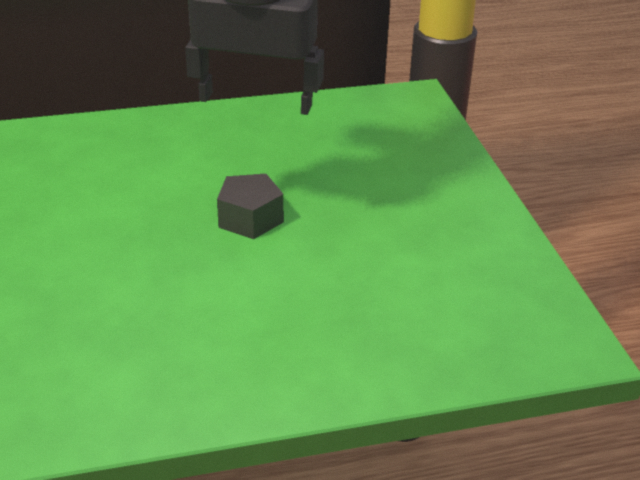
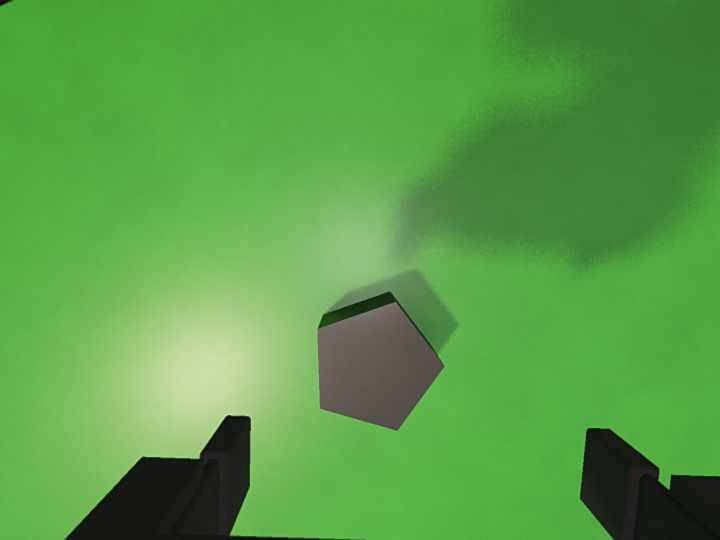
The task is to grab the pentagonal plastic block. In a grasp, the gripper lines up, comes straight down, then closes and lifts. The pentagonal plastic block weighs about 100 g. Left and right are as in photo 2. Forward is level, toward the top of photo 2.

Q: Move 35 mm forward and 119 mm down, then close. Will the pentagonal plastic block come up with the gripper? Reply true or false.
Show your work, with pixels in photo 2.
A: Open fingertips: [303, 278] and [472, 285]
Their height above the table: 16 mm
Way in: clear.
The fingers overlap it by 20 mm from their tips.
They only catch its edge, so the first finger pushes it aside.
Answer: false

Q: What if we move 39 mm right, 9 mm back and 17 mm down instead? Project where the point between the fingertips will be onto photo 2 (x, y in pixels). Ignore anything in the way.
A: [529, 455]

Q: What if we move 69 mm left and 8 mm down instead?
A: [183, 444]
